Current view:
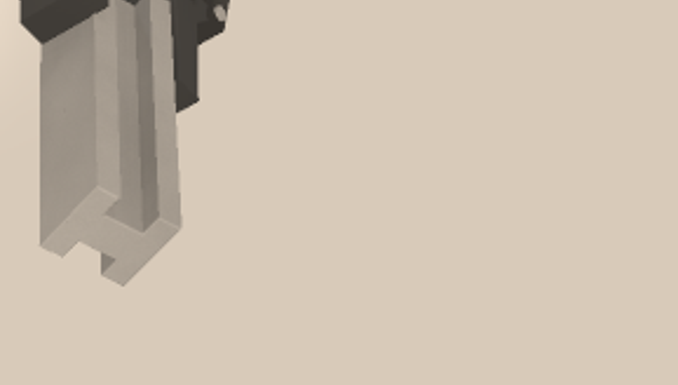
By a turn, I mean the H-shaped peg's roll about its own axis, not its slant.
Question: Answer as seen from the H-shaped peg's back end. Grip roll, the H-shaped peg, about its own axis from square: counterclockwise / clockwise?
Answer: Clockwise
